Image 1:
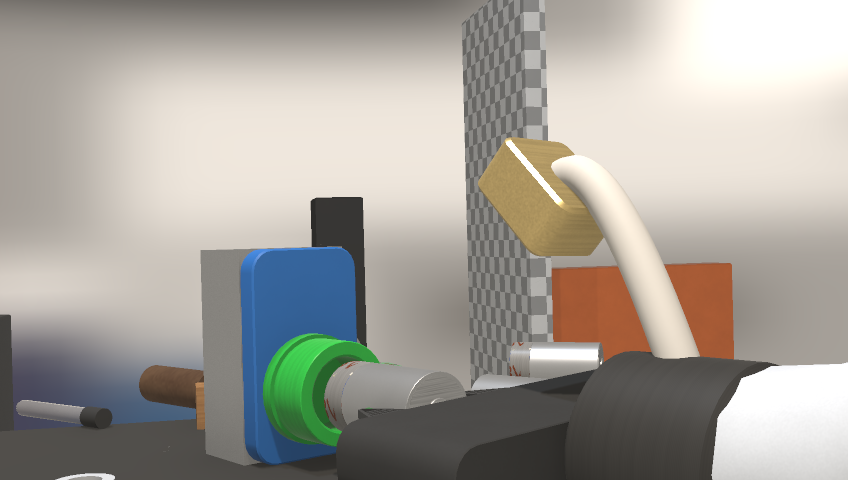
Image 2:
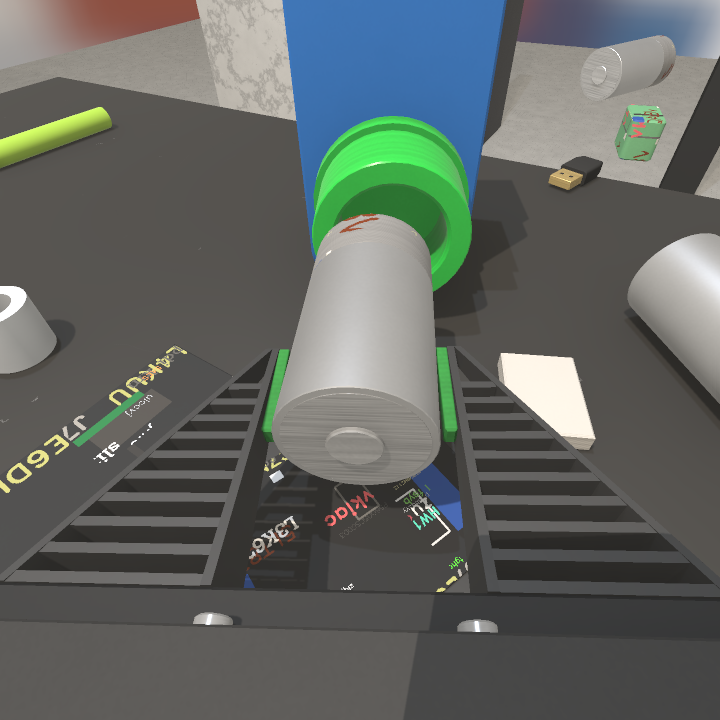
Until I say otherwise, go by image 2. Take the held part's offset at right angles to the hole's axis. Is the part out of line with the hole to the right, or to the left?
left
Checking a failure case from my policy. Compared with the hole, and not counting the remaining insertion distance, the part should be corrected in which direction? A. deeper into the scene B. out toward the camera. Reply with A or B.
A
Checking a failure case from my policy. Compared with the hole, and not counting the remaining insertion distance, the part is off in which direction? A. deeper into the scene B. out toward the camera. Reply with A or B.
B
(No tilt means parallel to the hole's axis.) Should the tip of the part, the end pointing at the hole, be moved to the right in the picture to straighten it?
No
